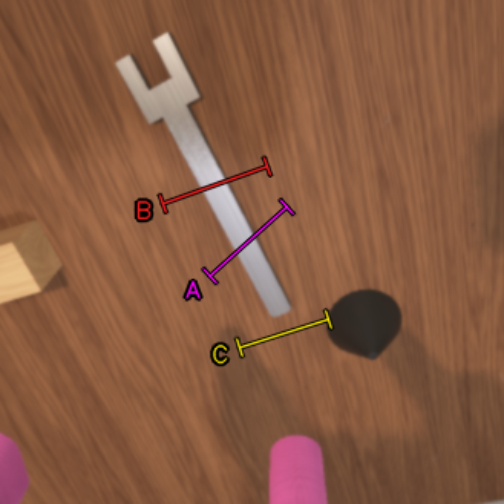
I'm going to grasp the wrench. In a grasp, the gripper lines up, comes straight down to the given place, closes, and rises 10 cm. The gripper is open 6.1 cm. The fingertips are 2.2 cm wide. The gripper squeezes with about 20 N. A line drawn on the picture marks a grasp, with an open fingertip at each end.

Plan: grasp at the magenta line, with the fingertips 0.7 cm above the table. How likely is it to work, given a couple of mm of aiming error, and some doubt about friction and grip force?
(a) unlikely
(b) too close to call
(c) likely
a
